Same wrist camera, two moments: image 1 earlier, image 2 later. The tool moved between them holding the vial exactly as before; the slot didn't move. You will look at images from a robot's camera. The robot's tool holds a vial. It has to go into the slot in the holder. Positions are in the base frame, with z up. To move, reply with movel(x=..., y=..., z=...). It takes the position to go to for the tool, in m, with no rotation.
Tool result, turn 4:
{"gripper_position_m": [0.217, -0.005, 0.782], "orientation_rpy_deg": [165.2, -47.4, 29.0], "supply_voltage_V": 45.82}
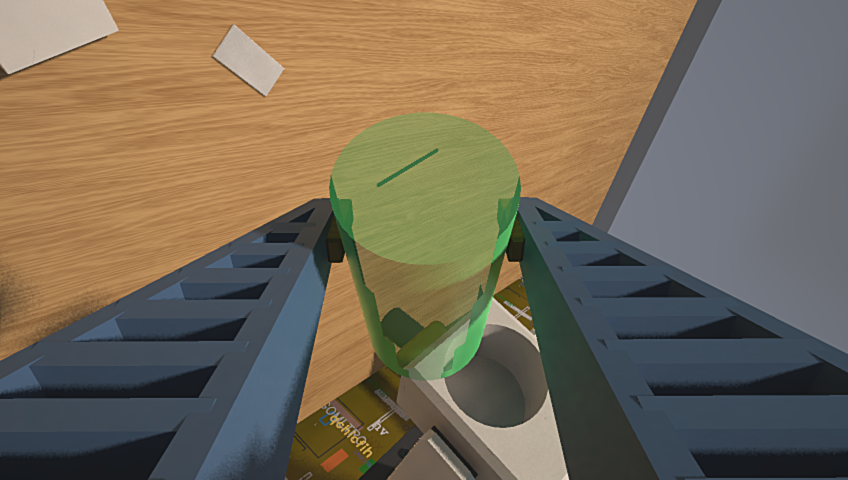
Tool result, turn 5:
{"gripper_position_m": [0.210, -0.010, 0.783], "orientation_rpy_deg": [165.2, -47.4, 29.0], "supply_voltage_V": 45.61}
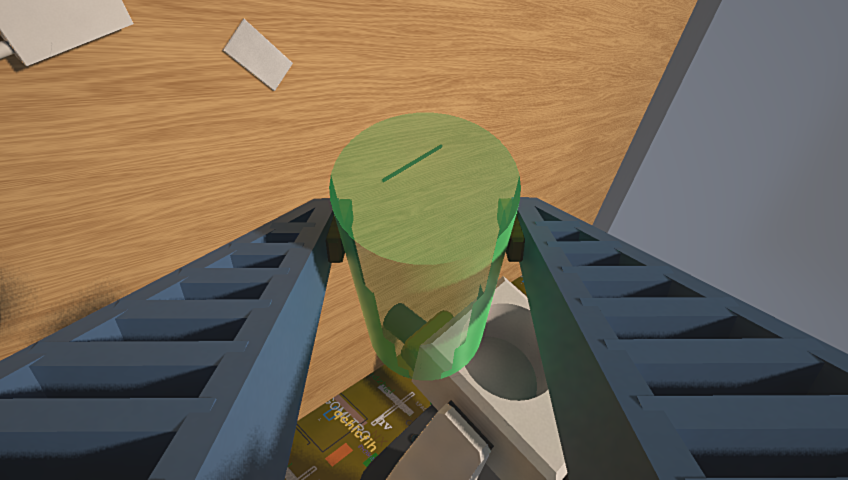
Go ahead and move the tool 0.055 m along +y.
movel(x=0.210, y=0.045, z=0.783)
